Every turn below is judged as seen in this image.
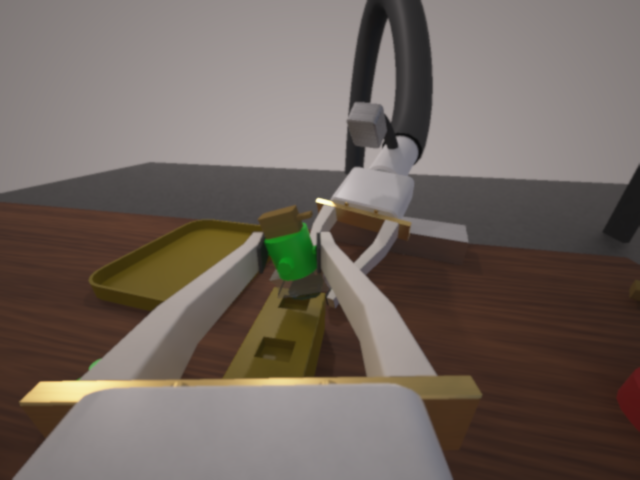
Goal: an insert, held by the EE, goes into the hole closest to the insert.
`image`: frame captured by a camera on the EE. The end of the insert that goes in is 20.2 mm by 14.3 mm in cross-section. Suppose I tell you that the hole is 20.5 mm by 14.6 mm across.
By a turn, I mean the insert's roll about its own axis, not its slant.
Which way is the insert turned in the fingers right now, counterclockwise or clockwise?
Clockwise
